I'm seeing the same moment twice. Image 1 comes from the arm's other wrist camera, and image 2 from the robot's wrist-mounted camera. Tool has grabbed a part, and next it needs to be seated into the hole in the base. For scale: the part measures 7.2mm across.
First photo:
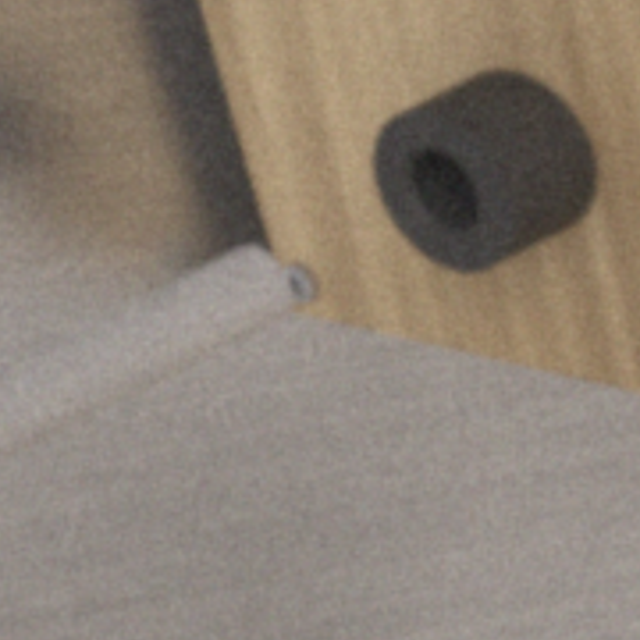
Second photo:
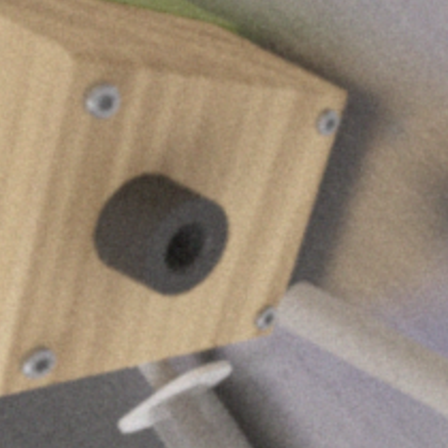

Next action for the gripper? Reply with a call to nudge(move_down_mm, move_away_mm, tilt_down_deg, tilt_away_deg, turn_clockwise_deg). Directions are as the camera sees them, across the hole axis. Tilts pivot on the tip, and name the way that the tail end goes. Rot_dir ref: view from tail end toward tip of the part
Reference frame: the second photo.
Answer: nudge(0.0, 0.2, 0, 0, 0)
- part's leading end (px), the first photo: [263, 282]
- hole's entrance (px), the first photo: [439, 192]
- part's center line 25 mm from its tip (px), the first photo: [17, 405]
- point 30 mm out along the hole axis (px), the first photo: [149, 338]
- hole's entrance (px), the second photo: [188, 248]
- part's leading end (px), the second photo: [294, 304]
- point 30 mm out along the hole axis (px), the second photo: [362, 340]
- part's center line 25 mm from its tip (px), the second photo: [440, 383]
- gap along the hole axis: 18 mm
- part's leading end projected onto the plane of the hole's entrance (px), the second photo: [187, 248]
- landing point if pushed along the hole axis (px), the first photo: [440, 193]
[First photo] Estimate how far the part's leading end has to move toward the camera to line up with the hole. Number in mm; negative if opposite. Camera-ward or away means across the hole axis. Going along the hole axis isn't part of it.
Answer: 0
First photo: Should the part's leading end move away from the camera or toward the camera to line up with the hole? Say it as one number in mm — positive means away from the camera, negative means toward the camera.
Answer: 0
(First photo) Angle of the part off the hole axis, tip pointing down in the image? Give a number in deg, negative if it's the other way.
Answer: 0
